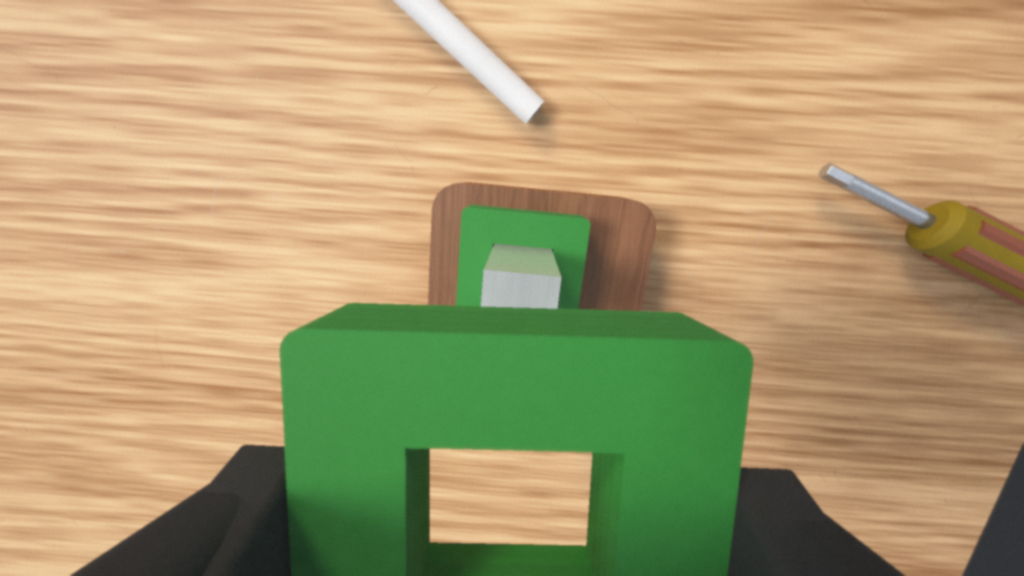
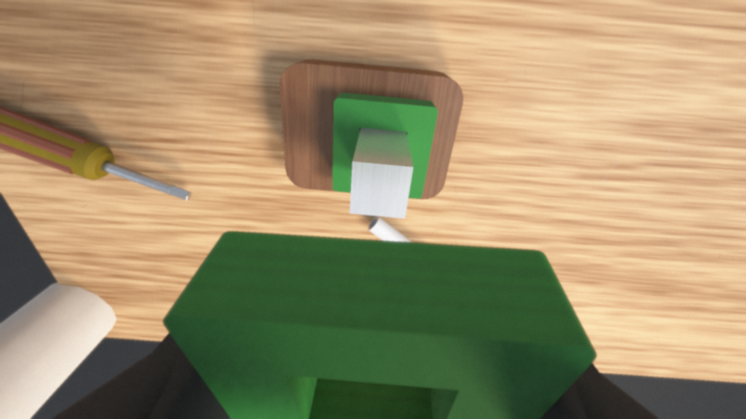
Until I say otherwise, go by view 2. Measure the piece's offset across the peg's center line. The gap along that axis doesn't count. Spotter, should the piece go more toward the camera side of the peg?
No
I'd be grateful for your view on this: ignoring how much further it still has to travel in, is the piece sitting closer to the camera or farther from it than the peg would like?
closer
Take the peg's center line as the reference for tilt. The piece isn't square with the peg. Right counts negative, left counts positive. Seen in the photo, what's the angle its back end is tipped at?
2°
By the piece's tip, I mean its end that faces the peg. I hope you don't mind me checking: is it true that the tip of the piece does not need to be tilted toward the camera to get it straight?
Yes
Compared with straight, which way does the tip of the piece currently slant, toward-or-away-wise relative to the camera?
Toward the camera
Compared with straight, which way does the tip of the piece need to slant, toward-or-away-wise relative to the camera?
Away from the camera
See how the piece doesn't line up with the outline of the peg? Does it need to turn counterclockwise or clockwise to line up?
clockwise
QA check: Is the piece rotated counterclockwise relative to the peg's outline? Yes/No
Yes
